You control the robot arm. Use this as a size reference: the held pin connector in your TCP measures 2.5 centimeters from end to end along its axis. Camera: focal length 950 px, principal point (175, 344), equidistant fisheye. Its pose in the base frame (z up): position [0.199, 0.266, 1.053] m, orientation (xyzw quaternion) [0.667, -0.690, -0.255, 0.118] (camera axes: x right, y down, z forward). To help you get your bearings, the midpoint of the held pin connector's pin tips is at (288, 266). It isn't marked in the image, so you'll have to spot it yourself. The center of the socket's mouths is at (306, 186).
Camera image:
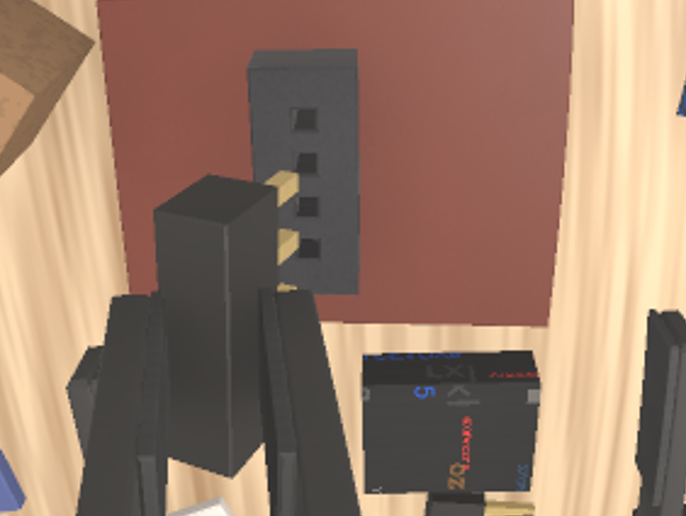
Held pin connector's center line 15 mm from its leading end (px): (235, 315)
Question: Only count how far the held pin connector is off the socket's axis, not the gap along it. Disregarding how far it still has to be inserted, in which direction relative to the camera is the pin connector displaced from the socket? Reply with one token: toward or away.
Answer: toward
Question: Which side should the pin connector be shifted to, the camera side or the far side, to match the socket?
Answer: The far side, 4.7 mm.
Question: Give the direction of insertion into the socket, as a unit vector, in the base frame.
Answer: [0.00, 0.00, -1.00]
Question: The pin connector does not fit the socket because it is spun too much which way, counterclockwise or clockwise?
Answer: clockwise
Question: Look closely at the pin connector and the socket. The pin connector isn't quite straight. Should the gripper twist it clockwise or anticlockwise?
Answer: anticlockwise
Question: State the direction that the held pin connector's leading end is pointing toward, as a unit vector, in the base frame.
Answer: [-0.01, -0.36, -0.93]
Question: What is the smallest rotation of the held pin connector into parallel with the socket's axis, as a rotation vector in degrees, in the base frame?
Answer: [21, -1, 0]
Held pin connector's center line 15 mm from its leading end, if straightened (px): (279, 322)
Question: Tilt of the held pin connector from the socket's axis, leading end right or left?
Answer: Right
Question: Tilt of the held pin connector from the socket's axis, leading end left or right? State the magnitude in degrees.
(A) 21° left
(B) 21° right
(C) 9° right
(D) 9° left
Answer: B
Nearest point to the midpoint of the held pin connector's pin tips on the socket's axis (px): (289, 298)
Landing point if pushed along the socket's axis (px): (305, 160)
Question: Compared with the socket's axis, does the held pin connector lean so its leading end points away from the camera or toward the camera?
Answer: Toward
